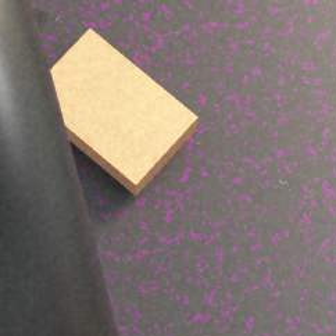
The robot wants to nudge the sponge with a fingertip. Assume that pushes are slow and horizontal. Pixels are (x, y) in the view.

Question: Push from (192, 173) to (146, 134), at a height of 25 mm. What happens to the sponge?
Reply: It slides along with almost no turn.
